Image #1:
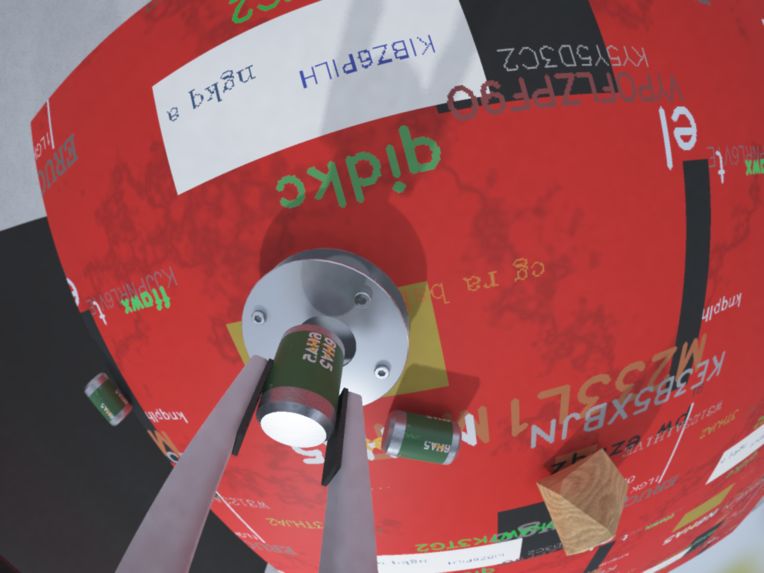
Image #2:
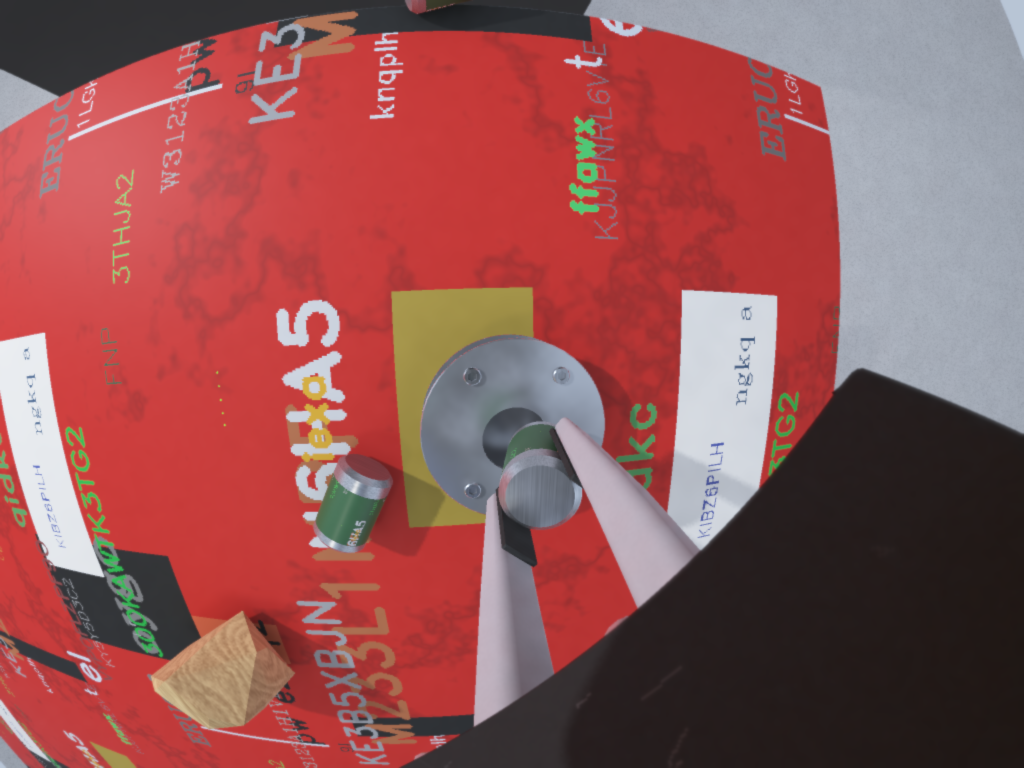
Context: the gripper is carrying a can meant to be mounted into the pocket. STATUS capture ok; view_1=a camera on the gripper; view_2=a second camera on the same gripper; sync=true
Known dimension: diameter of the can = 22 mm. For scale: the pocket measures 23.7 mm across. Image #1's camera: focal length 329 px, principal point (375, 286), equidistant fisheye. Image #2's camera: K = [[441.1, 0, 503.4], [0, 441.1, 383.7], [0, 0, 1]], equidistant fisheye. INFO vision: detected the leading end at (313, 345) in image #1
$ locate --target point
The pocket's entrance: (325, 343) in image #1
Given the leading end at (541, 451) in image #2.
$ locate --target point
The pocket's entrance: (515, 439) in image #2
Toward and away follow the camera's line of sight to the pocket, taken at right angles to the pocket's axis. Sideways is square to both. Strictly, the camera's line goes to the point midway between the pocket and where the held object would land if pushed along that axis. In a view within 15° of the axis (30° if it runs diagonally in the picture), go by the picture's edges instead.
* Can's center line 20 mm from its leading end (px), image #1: (302, 390)
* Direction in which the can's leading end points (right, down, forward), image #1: [0.03, -0.55, 0.84]
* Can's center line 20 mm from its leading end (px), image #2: (540, 475)
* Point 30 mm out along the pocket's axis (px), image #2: (532, 471)
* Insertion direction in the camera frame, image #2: [-0.14, -0.19, 0.97]
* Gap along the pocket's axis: 12 mm
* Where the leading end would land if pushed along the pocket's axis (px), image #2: (533, 440)
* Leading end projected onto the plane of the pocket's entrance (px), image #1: (321, 328)
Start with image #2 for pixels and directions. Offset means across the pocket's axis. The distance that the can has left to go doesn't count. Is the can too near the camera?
No
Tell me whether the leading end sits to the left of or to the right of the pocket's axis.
Right
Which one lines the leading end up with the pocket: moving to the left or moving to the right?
Left
